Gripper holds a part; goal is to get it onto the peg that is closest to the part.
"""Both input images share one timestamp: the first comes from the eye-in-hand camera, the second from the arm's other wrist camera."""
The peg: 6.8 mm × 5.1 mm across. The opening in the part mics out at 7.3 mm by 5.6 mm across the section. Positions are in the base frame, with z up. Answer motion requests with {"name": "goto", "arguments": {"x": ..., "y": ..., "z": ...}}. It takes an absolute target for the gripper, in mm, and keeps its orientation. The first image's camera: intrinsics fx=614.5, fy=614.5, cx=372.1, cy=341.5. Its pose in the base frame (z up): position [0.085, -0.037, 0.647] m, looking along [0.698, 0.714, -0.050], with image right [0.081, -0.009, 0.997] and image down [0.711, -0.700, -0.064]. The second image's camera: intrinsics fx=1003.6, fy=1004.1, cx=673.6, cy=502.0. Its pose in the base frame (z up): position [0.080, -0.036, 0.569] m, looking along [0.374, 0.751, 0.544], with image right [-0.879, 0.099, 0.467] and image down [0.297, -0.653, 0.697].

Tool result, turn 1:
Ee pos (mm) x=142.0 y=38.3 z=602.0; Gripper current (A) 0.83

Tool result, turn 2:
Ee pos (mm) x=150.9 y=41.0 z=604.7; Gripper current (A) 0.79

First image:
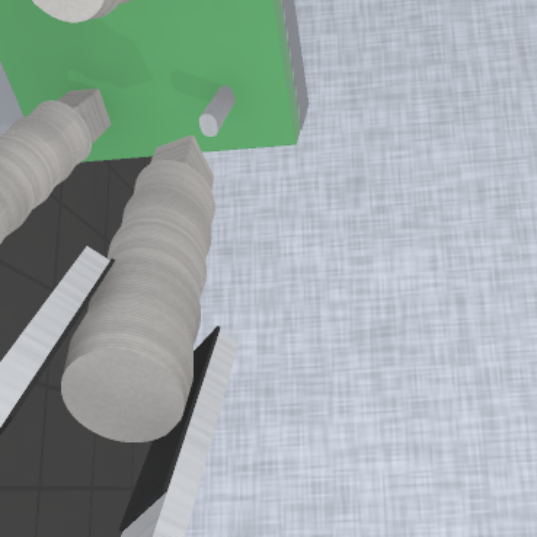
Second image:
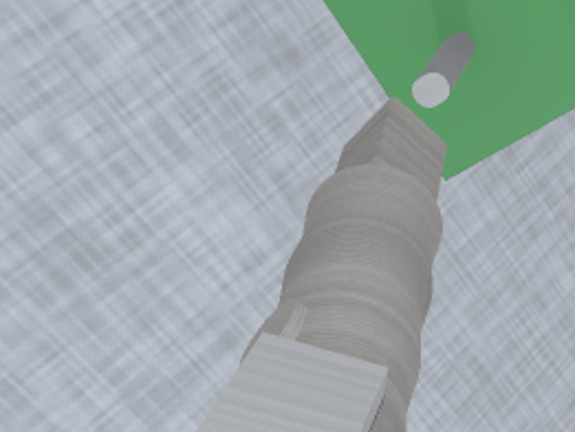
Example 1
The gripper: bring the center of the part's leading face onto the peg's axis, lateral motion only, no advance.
{"name": "goto", "arguments": {"x": 150.9, "y": 41.0, "z": 604.6}}
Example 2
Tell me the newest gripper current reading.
0.79 A
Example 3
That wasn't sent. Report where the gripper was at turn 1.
x=142.0 y=38.3 z=602.0
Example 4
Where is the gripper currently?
x=150.9 y=41.0 z=604.7
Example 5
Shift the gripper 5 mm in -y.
{"name": "goto", "arguments": {"x": 150.9, "y": 36.0, "z": 604.7}}
